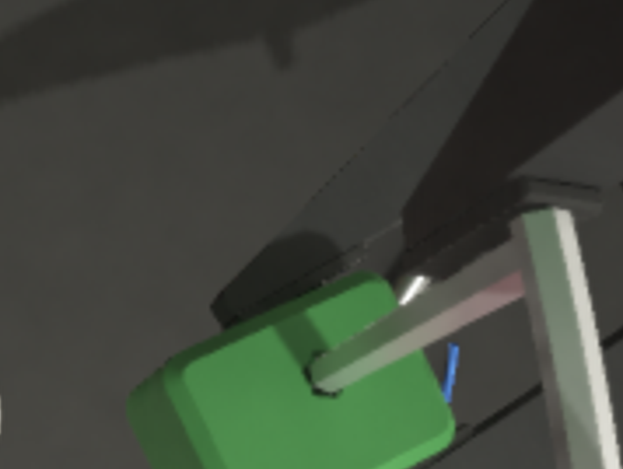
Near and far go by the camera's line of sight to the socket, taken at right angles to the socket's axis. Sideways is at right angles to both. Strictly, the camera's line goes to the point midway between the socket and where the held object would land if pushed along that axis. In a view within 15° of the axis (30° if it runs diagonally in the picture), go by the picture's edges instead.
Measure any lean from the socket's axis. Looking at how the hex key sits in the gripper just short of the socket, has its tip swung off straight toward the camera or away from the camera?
Its tip has swung 6° away from the camera.
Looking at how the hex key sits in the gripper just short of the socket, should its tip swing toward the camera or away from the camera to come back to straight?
Its tip should swing 6° toward the camera.
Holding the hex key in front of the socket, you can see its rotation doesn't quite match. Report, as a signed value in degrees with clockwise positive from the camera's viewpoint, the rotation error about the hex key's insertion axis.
+17 degrees
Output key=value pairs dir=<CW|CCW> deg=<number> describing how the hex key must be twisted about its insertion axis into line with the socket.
dir=CCW deg=17
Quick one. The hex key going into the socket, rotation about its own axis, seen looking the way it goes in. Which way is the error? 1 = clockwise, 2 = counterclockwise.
1
